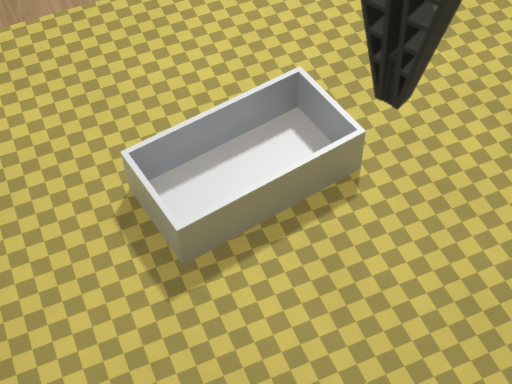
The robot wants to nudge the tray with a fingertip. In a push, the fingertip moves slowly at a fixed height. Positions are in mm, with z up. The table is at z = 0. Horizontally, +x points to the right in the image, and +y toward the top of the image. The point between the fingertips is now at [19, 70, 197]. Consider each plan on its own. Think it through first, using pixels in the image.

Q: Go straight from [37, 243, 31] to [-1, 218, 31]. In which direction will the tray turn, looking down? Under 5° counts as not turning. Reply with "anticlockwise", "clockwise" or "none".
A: Center of mass: [245, 165]
Path: [364, 89] to [314, 115]
The line of the push goes through the center of mass.
That leaves almost no lever to turn it.
Answer: none

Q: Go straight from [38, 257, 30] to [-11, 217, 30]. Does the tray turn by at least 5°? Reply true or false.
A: Center of mass: [245, 165]
Path: [363, 76] to [298, 117]
The line of the push goes through the center of mass.
That leaves almost no lever to turn it.
Answer: false

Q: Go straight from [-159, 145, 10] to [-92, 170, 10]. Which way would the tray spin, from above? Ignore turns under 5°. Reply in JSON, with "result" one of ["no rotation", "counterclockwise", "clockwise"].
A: Center of mass: [245, 165]
Path: [83, 219] to [183, 189]
Looking along the push, its line passes 1 mm right of the center of mass.
That leaves almost no lever to turn it.
Answer: {"result": "no rotation"}

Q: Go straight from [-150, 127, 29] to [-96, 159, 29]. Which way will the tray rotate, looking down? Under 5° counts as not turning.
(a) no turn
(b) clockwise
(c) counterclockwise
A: Center of mass: [245, 165]
Path: [86, 224] to [173, 183]
Looking along the push, its line passes 1 mm left of the center of mass.
That leaves almost no lever to turn it.
Answer: a

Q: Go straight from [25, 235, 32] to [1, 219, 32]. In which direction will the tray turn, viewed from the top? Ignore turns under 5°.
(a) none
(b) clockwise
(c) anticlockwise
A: Center of mass: [245, 165]
Path: [349, 95] to [316, 112]
The line of the push goes through the center of mass.
That leaves almost no lever to turn it.
Answer: a
